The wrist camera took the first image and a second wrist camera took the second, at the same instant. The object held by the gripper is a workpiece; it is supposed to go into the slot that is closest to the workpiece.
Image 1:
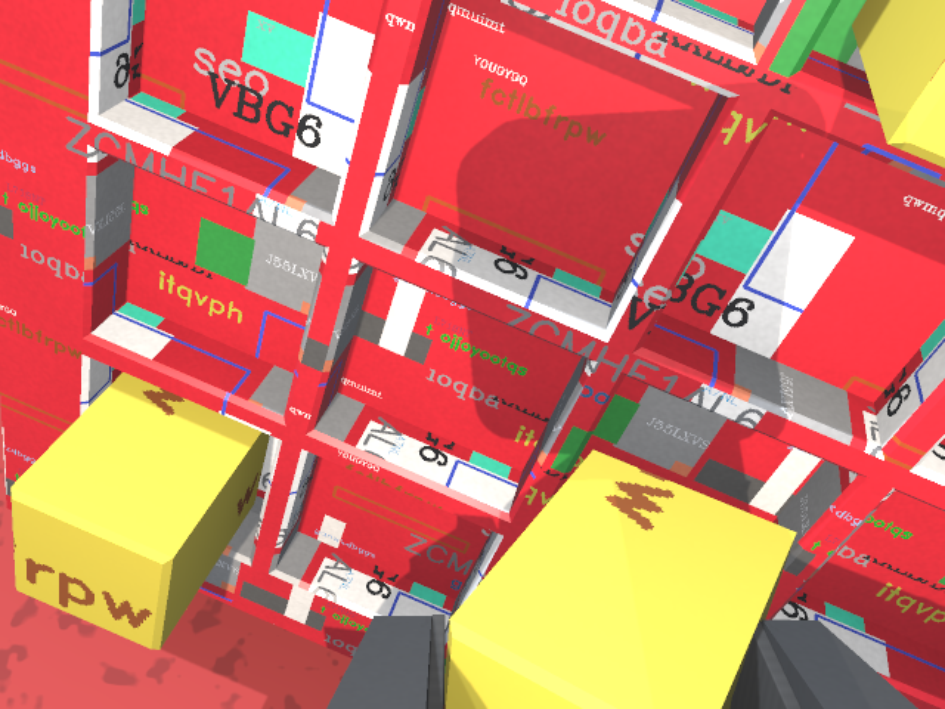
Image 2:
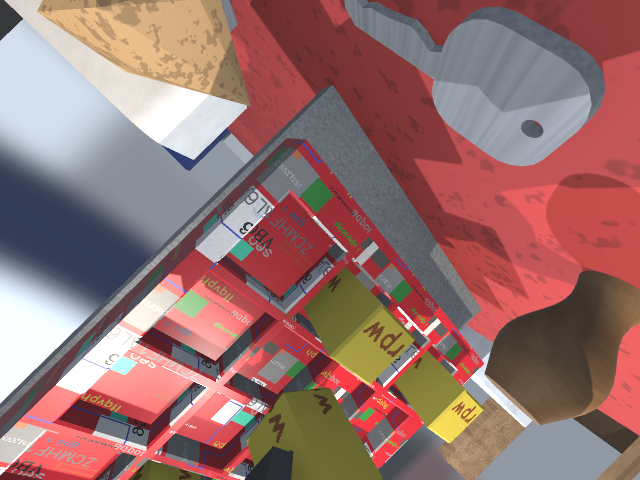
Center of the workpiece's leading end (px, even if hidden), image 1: [672, 561]
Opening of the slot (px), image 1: [684, 507]
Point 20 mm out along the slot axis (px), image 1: [673, 630]
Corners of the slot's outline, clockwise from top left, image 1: [624, 379], [858, 479], [736, 615], [538, 530]
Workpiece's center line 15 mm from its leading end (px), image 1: [622, 646]
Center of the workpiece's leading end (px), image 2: [289, 410]
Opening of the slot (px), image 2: [283, 372]
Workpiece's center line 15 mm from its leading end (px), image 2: [309, 454]
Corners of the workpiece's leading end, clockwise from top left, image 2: [283, 392], [325, 387], [294, 425], [249, 435]
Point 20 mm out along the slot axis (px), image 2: [297, 417]
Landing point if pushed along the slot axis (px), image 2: [281, 381]
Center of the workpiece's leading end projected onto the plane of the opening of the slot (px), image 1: [680, 482]

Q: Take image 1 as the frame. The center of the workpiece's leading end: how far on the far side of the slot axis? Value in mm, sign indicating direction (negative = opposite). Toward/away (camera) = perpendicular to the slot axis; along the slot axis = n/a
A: -4.2

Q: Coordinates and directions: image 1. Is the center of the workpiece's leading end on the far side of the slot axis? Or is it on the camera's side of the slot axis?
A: Camera's side

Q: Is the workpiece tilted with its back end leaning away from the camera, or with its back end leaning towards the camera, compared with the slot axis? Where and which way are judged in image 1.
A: Towards

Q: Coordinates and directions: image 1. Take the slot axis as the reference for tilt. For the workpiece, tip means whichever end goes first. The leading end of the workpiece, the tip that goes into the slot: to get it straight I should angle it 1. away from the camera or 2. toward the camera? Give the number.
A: 2

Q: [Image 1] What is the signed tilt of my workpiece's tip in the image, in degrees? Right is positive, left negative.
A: 16.0°

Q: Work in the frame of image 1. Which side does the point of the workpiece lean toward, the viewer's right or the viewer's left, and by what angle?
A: The viewer's right, 16.0°

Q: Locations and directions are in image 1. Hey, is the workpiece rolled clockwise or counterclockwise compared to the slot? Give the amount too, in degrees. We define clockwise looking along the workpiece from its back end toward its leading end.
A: 15.7° counterclockwise

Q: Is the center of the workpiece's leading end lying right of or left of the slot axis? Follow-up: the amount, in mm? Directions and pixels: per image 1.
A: 0.9 mm left

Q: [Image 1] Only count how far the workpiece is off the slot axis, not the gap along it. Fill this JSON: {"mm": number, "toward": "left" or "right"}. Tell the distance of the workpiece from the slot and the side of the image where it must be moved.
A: {"mm": 0.9, "toward": "right"}
